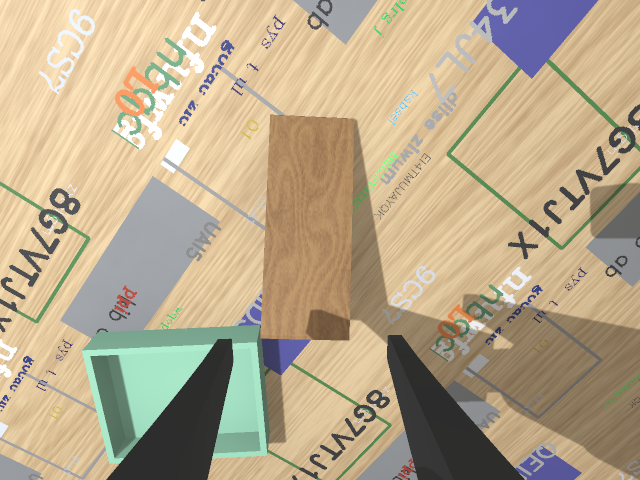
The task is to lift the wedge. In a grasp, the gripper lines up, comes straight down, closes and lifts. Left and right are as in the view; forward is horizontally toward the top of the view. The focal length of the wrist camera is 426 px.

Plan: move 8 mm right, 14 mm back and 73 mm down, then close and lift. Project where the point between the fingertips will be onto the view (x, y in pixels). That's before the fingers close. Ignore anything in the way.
[323, 295]

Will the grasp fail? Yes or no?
Yes

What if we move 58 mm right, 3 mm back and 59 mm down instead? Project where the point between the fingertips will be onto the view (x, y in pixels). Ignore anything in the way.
[424, 286]

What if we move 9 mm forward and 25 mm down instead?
[309, 296]

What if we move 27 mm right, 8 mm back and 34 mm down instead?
[368, 319]
